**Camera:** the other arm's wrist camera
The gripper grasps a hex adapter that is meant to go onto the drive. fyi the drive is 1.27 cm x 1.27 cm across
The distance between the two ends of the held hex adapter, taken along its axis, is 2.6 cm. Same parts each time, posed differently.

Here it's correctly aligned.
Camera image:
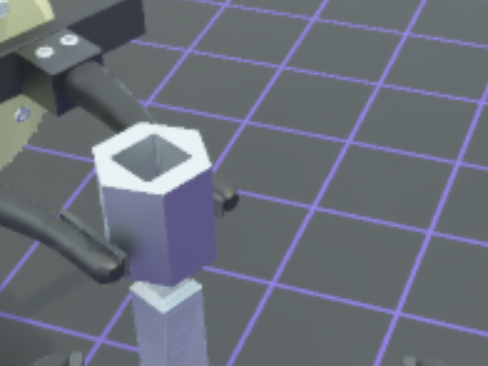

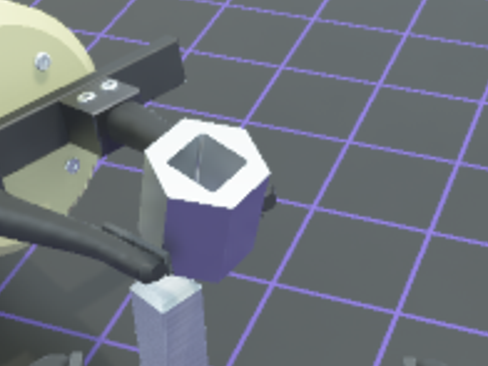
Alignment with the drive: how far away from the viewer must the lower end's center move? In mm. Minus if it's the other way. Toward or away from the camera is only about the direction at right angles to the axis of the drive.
-2
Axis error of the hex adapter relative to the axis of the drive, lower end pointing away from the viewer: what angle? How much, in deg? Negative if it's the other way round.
11

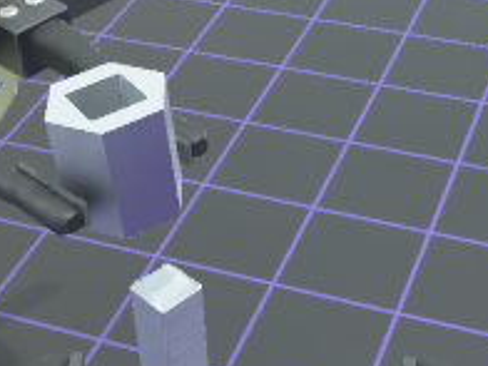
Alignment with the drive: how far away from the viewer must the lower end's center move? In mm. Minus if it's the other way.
4
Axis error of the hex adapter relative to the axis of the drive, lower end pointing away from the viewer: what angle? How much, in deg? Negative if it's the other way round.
-2

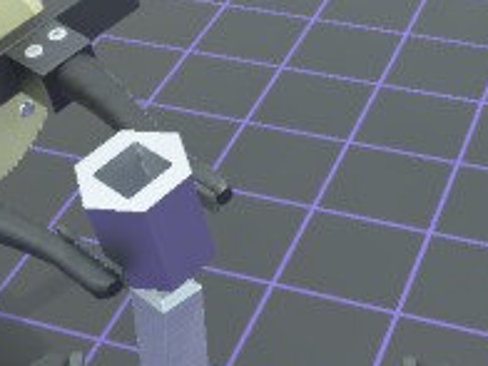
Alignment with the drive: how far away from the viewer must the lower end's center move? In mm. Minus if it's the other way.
0
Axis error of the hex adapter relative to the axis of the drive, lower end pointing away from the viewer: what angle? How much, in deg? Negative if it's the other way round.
5

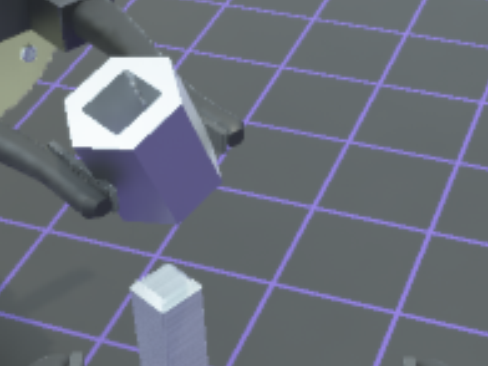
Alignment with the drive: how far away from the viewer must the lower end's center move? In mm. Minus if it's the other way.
-2
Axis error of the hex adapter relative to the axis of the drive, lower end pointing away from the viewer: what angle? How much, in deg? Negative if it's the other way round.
12
